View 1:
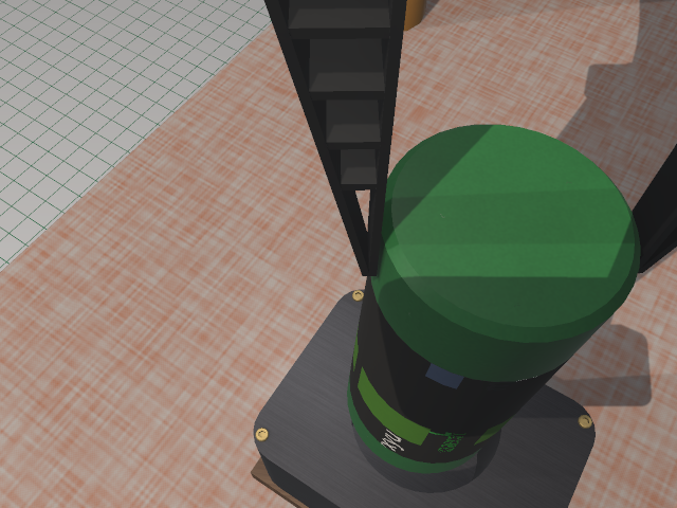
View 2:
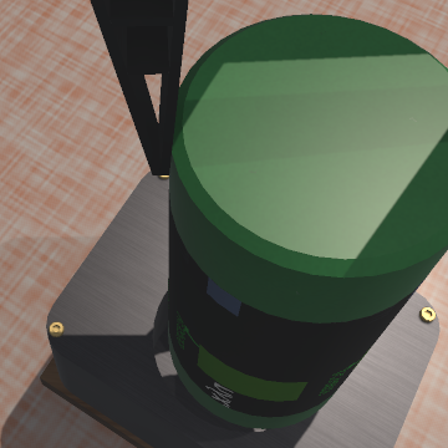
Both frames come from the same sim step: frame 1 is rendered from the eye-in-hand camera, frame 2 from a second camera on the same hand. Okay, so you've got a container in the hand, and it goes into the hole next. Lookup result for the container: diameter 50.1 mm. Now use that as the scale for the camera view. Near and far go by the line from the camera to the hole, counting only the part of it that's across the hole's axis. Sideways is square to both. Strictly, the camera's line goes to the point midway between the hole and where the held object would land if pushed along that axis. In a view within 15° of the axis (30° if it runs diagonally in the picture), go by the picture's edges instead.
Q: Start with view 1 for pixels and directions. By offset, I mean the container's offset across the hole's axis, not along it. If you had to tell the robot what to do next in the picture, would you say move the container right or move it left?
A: I'd say move it right.
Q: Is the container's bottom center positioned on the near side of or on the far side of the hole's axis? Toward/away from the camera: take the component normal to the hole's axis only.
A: far side
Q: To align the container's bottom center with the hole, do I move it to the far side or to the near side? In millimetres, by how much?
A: 1 mm to the near side
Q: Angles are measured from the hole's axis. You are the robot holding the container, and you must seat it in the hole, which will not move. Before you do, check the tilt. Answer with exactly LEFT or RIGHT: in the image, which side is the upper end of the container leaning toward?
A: RIGHT
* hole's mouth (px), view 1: (426, 414)
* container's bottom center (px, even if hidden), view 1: (420, 398)
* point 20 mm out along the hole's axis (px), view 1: (433, 395)
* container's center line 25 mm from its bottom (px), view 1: (433, 372)
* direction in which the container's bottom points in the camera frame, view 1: [-0.05, 0.51, 0.86]
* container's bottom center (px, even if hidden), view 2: (256, 338)
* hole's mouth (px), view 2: (240, 339)
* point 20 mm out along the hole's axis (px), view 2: (250, 317)
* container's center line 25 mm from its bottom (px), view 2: (266, 307)
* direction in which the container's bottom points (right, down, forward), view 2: [0.05, 0.53, 0.85]
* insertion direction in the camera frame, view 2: [0.00, 0.52, 0.85]
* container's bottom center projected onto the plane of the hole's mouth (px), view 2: (251, 347)
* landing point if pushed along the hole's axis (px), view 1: (417, 407)
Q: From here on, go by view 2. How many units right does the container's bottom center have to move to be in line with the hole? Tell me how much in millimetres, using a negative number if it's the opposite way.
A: -4
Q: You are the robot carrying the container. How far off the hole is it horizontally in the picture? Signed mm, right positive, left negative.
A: +4 mm
